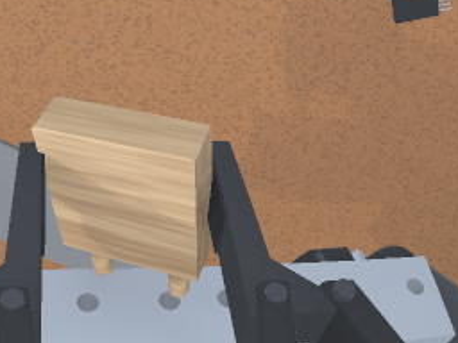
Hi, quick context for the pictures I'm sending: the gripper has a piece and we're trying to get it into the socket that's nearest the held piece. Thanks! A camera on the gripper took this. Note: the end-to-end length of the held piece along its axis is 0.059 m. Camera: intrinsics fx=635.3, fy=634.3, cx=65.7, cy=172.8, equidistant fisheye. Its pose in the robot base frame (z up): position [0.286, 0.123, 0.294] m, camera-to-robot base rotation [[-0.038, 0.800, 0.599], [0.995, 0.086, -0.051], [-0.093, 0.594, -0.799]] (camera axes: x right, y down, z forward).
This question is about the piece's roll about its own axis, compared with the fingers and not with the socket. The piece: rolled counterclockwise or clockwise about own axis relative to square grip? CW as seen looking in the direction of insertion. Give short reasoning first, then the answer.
Across its tip, its midline runs from [95, 266] to [188, 292]
Square in the fingers, that would run from [91, 285] to [191, 272]
So it's rolled about 27° clockwise
Final answer: Clockwise
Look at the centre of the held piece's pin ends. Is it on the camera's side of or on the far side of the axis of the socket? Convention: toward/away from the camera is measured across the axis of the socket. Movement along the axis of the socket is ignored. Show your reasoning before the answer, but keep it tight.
Tip at [141, 279], socket at [129, 301]
Gap along the axis ≈ 2.4 mm
Pushed straight in, it lands at [140, 284]
Its miss has a component of 19.2 px away from the camera
Scale that way ≈ 2.87 px/mm
Offset = 19.2 / 2.87 = 6.7 mm
Final answer: Far side
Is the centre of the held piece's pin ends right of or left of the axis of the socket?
Right
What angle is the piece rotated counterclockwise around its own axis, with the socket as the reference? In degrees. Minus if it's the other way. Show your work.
Across its tip, its midline runs from [95, 266] to [188, 292]
Matched to the socket, that would run from [91, 285] to [191, 272]
So it's rolled about 27° clockwise
Final answer: -27
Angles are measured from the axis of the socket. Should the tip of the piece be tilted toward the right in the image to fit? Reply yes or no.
no
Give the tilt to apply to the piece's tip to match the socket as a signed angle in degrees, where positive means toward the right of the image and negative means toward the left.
-10°
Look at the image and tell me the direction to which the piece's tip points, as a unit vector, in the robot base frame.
[0.97, 0.19, -0.17]
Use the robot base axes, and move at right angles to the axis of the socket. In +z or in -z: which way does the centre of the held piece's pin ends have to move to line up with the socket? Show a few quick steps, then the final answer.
Move right ≈ -2.3 mm, along [0.00, 0.99, 0.11]
Move away from the camera ≈ -6.7 mm, along [-0.16, 0.11, -0.98]
z: -2.3 × 0.11 + -6.7 × -0.98 = 6.3 mm
Final answer: +z
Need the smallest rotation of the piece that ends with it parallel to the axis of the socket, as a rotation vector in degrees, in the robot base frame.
[-2, -1, -10]
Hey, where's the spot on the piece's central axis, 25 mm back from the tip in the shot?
[133, 224]
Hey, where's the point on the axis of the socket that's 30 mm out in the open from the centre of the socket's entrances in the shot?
[139, 236]
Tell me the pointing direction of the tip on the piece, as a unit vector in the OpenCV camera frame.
[0.17, 0.69, 0.70]
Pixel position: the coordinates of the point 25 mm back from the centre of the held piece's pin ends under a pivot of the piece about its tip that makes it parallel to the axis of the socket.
[150, 224]
